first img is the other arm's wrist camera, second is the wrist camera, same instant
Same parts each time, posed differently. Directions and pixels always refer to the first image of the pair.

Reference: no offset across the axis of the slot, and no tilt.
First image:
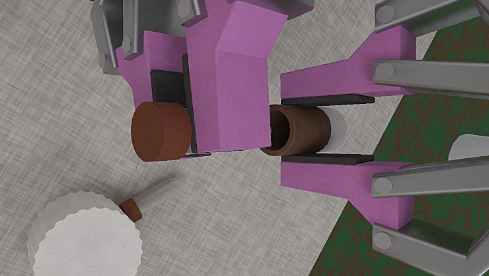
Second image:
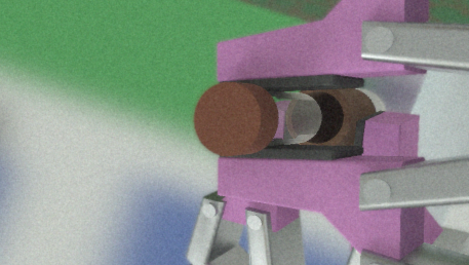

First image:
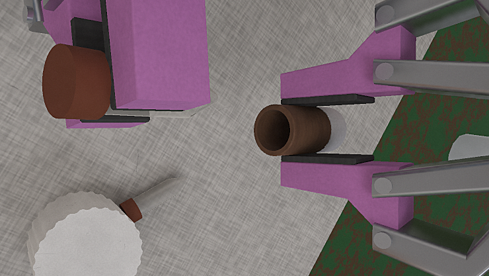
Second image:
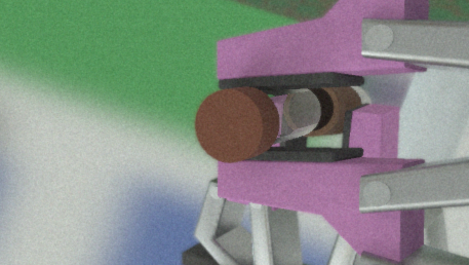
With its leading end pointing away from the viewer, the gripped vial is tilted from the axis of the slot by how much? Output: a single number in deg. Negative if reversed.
5

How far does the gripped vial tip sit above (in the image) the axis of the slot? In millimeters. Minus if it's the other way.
9.2

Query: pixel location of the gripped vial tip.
(213, 97)

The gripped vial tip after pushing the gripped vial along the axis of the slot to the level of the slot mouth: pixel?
(269, 101)

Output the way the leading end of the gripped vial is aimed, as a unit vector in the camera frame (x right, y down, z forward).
[0.70, -0.03, 0.71]

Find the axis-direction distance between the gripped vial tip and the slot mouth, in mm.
24.9 mm

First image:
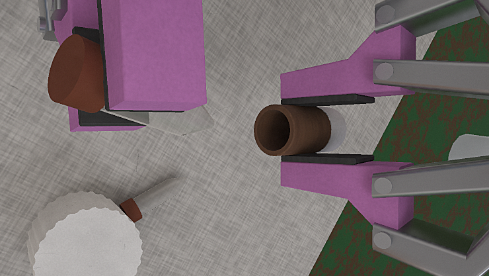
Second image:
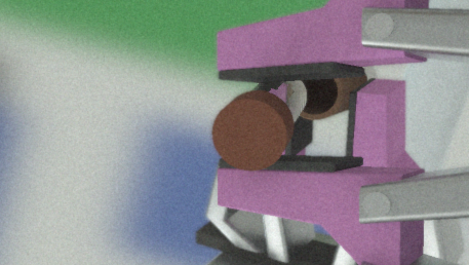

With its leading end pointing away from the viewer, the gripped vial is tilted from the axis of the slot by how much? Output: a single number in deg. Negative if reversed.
5

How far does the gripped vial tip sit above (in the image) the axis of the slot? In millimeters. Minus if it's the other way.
1.9

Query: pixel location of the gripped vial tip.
(210, 124)

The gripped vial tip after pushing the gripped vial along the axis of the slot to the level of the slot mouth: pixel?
(263, 124)

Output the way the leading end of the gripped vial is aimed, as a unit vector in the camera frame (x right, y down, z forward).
[0.68, 0.20, 0.71]

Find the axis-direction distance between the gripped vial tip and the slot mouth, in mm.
23.8 mm

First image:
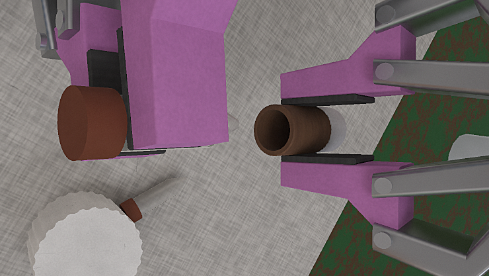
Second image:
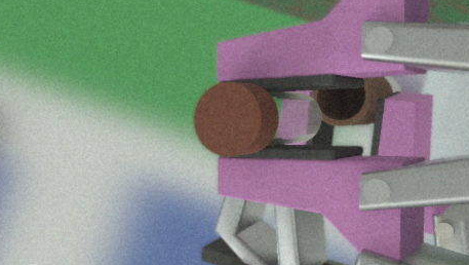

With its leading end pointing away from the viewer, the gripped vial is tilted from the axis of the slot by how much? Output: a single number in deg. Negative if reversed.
0

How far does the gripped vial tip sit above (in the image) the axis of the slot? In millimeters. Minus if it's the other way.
1.9

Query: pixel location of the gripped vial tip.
(235, 124)

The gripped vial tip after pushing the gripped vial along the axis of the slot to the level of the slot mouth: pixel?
(287, 124)

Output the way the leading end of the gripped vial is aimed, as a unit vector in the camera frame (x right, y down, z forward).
[0.76, -0.04, 0.65]

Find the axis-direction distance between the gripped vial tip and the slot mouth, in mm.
23.5 mm

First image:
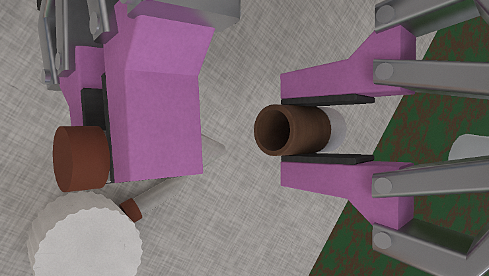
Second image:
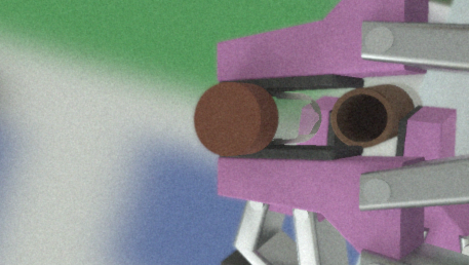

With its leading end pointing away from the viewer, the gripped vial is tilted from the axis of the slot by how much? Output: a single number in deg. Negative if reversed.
-5

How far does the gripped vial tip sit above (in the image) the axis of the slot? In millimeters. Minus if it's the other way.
-5.4

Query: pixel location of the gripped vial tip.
(222, 149)

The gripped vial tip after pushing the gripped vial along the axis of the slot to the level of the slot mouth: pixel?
(269, 146)

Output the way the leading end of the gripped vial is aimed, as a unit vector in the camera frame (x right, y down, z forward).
[0.81, -0.05, 0.58]

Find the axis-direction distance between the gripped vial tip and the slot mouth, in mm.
21.5 mm
